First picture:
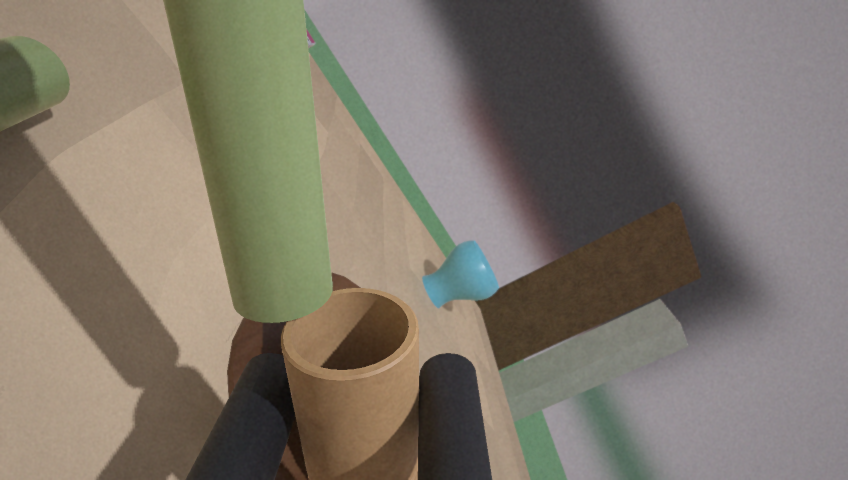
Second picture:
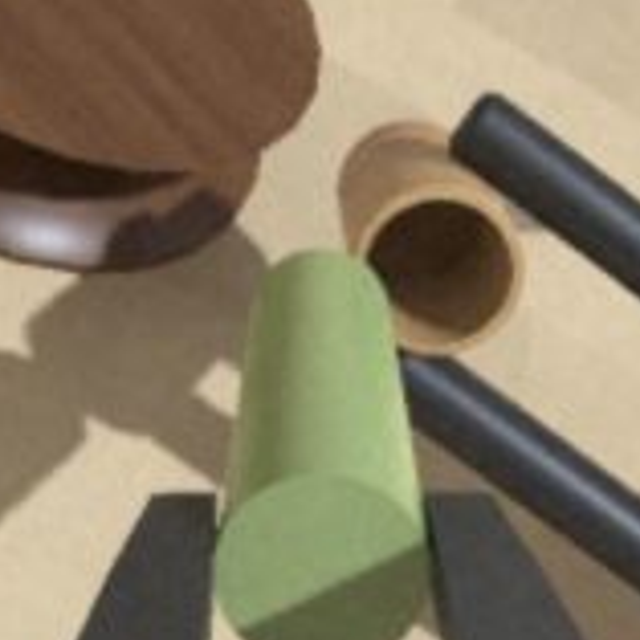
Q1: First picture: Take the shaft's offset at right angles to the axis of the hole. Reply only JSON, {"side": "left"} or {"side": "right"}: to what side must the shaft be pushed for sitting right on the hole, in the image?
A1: {"side": "right"}
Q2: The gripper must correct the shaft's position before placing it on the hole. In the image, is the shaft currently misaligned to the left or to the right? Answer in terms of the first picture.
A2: To the left
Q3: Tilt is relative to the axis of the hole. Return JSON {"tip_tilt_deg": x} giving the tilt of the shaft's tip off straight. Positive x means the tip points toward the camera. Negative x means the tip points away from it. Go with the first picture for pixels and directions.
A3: {"tip_tilt_deg": 2}
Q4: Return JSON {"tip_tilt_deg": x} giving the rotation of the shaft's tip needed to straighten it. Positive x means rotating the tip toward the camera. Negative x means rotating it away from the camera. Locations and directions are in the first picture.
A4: {"tip_tilt_deg": -2}
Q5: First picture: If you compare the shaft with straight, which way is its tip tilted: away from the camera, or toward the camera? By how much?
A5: Toward the camera, 2 degrees
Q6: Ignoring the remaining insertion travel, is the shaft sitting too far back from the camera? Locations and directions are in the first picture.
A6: Yes.
